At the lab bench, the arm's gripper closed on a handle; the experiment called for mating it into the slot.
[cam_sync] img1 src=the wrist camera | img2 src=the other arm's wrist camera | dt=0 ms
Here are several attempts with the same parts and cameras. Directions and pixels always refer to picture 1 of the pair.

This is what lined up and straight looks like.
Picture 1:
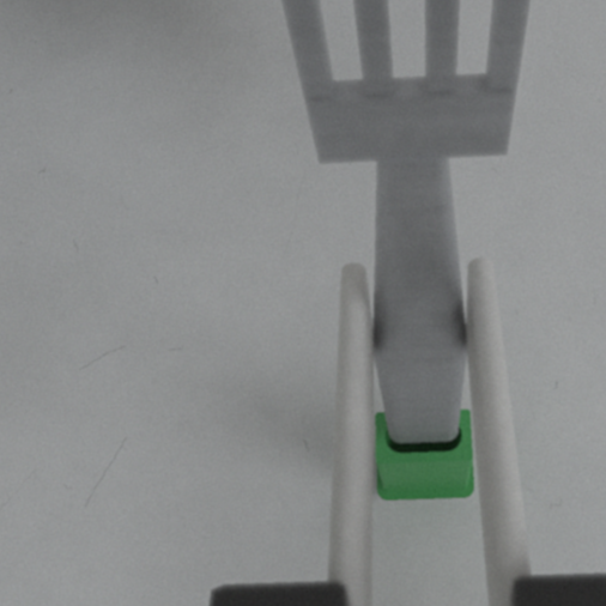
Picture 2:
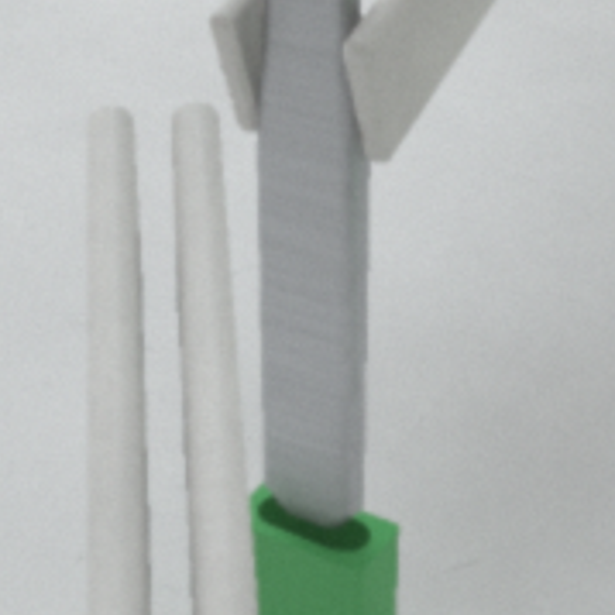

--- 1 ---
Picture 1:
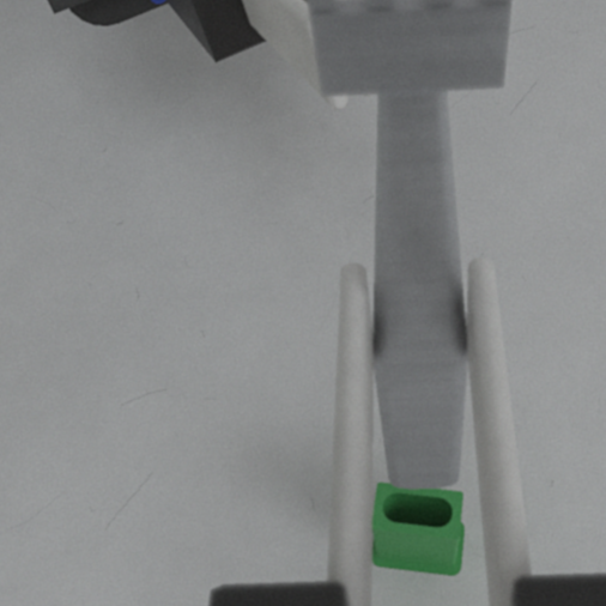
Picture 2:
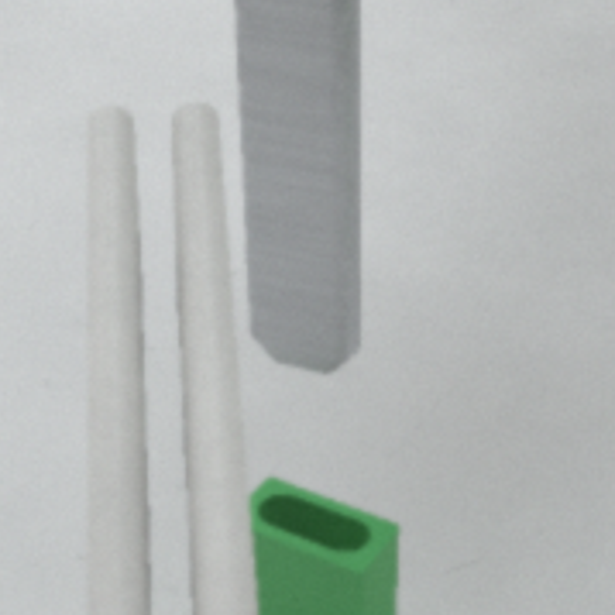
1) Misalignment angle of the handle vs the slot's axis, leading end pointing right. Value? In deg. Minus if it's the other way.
1

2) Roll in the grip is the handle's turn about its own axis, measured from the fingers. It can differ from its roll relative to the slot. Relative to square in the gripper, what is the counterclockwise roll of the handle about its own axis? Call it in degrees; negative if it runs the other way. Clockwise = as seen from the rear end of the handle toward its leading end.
0

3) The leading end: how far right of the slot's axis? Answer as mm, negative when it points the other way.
1.5

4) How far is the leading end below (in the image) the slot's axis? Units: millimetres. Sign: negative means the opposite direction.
0.8
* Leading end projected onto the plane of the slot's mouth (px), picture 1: (423, 513)

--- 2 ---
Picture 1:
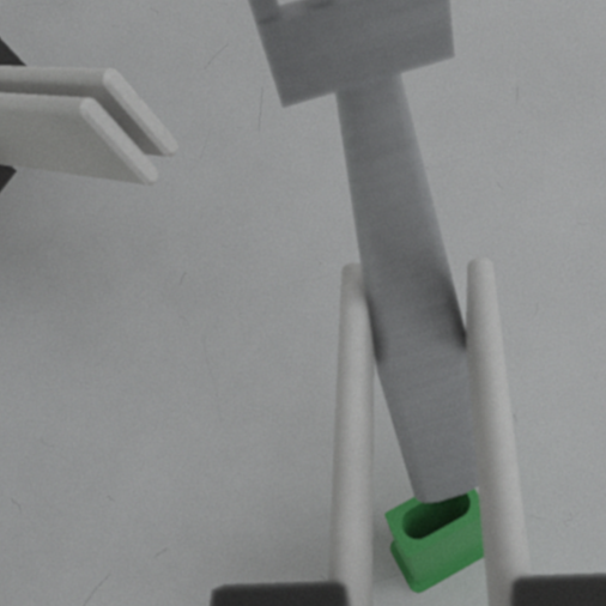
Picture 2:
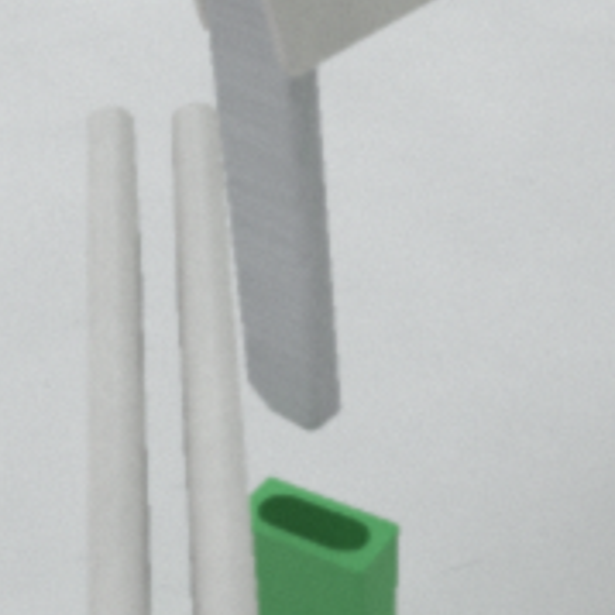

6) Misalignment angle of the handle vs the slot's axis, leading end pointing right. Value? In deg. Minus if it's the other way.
3

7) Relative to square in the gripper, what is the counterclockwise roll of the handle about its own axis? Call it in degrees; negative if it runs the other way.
14

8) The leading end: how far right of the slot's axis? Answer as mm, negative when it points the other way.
3.7

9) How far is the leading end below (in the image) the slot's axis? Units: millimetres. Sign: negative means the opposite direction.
-0.5
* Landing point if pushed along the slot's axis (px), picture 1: (451, 510)

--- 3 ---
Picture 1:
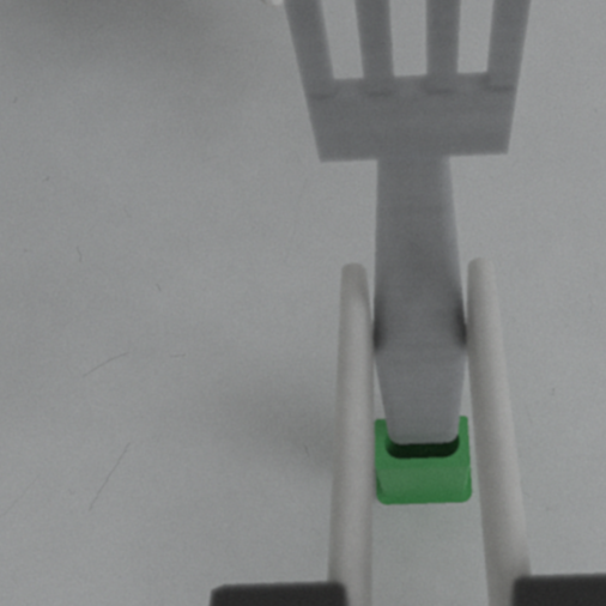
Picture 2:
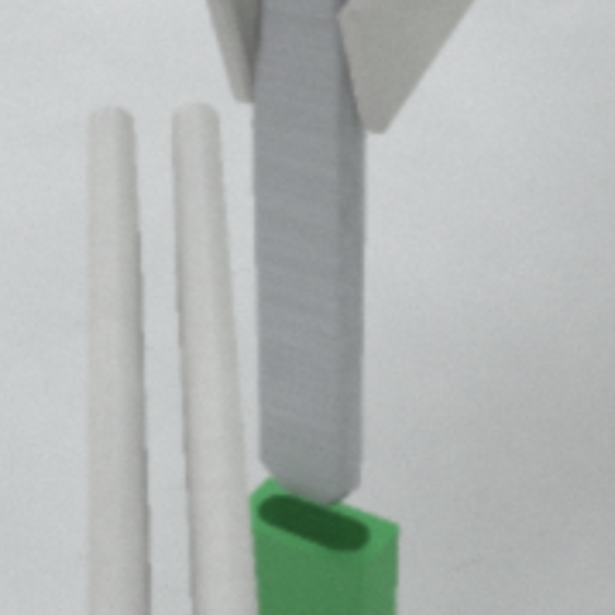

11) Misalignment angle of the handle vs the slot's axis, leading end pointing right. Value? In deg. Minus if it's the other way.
0

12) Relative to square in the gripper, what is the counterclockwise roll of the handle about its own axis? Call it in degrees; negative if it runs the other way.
0

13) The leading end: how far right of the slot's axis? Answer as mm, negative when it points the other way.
0.3

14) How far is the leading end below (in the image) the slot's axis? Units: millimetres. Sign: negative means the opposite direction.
-0.3
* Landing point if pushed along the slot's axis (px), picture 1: (423, 441)

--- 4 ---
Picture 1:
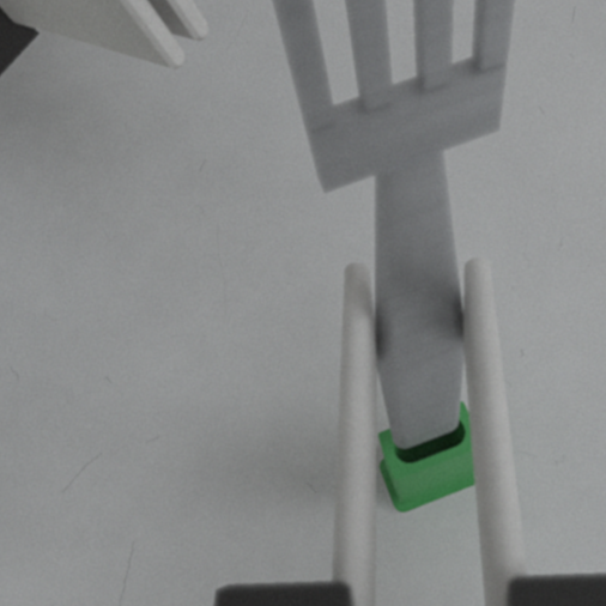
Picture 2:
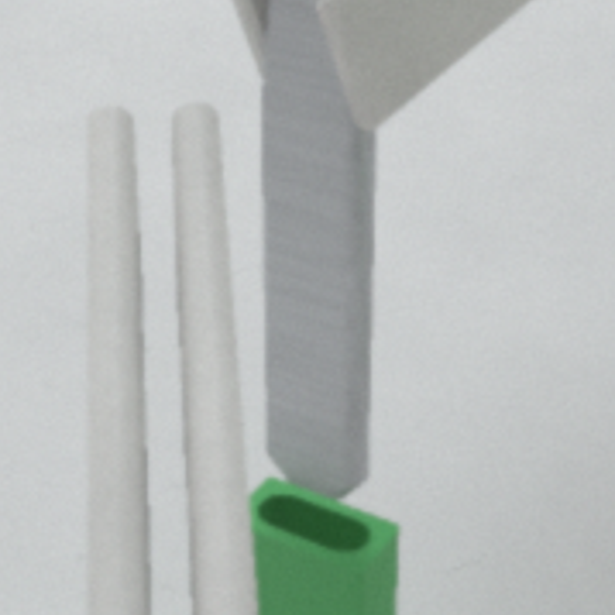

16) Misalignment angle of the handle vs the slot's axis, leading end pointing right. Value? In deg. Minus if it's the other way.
0

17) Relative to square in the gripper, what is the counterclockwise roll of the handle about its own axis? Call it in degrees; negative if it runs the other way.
19

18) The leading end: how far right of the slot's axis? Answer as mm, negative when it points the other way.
-0.8

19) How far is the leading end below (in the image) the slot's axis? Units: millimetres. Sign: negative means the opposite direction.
0.0
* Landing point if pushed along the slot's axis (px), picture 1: (426, 439)
